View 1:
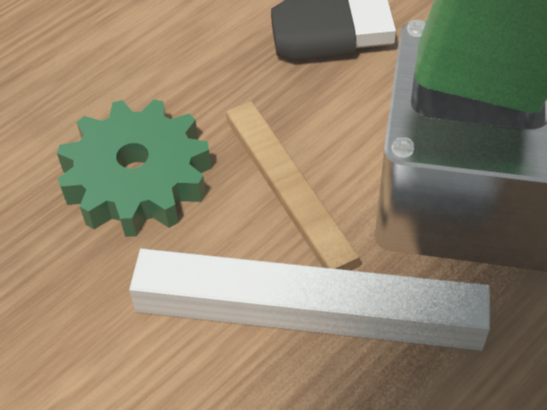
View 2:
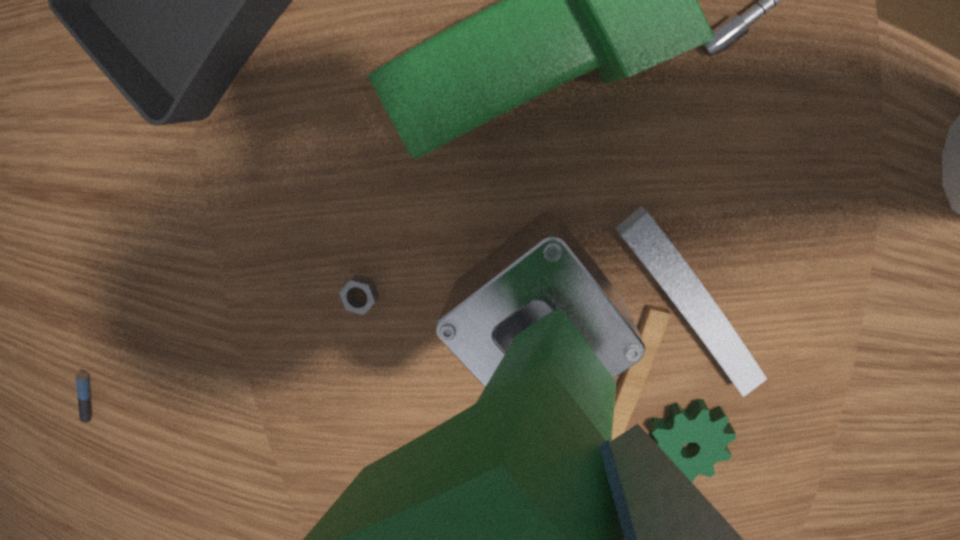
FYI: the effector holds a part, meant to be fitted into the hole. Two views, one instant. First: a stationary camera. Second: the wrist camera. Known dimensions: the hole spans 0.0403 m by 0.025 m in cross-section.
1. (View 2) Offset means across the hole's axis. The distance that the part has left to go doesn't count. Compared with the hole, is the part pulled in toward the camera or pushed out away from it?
Pulled in
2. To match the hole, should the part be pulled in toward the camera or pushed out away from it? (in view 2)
Pushed out
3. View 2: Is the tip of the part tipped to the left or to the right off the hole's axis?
Right
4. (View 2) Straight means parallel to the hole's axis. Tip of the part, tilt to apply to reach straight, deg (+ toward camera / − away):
5°
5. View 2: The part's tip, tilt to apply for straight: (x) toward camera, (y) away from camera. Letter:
x
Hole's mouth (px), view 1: (480, 91)
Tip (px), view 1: (478, 75)
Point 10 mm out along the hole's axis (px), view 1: (485, 68)
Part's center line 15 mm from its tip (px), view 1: (495, 37)
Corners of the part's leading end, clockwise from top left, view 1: (420, 38), (538, 66), (539, 115), (415, 85)
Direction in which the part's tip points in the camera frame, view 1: [-0.16, 0.63, 0.76]
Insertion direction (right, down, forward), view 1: [0.02, 0.58, 0.81]
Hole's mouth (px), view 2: (545, 352)
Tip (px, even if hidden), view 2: (565, 363)
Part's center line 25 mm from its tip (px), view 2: (555, 394)
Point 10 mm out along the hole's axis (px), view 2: (546, 364)
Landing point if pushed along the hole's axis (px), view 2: (563, 346)
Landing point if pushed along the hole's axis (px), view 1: (471, 106)
